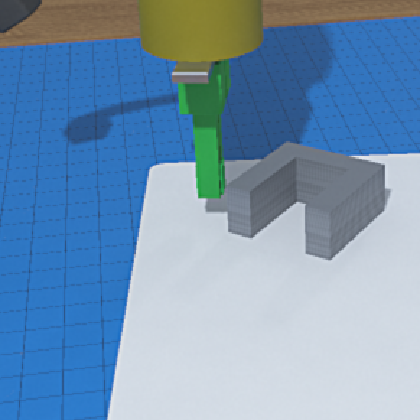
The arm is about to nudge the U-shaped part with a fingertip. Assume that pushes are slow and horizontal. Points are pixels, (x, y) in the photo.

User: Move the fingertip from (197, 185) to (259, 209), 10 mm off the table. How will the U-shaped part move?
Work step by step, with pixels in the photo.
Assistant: In the photo, it goes mostly right.
The center of mass is at (312, 194). Projected to the push's height, it's at (312, 202).
The push's line passes below the center of mass.
Pushing right, below the center of mass, turns it counterclockwise.
Answer: It slides, and turns counterclockwise by about 20° (seen from above).
